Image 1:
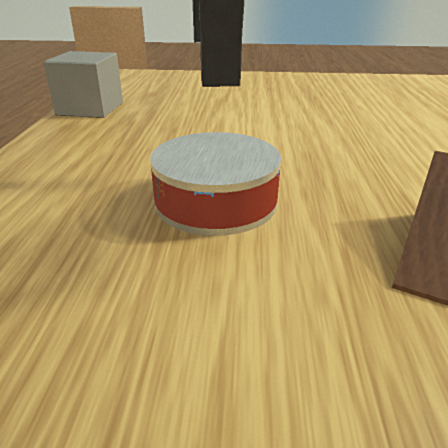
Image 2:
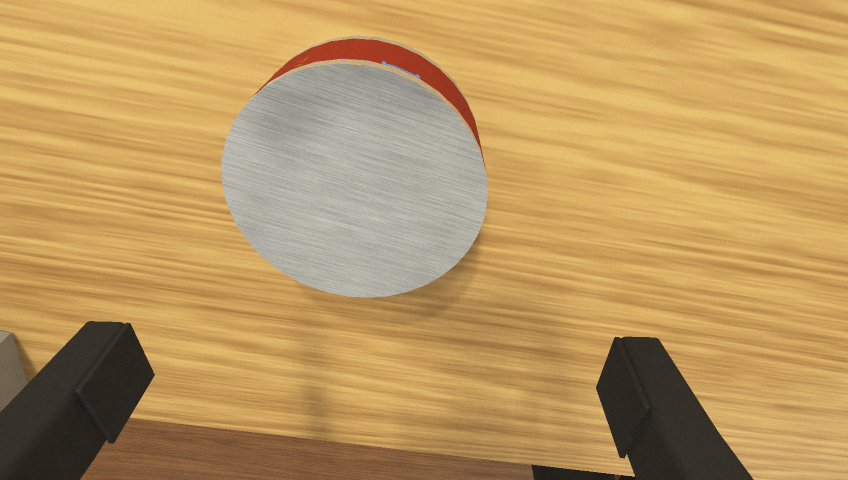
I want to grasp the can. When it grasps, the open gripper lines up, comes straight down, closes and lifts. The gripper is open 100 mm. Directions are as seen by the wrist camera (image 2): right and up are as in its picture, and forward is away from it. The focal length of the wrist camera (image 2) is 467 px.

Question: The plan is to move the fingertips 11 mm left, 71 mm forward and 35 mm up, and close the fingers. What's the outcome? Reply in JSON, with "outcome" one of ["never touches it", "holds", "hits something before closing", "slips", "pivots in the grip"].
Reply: {"outcome": "holds"}
